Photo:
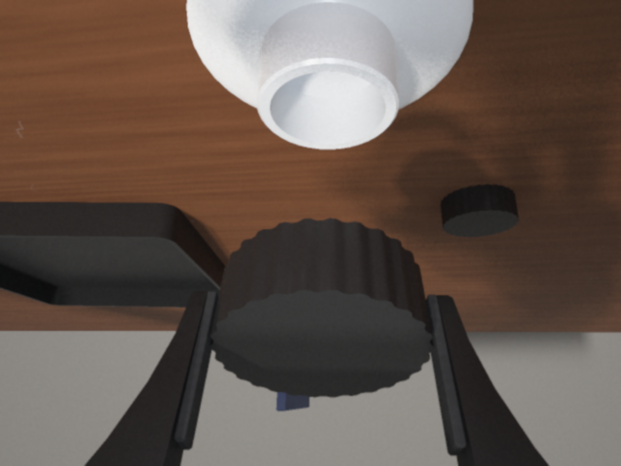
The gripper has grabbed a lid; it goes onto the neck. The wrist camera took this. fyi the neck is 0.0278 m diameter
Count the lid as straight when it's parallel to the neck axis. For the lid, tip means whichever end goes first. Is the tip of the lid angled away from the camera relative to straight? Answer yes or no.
yes
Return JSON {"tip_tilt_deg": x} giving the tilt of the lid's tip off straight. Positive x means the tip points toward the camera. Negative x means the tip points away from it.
{"tip_tilt_deg": -22.0}
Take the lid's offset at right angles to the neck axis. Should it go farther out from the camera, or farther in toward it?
Farther in toward the camera, 1.4 mm.
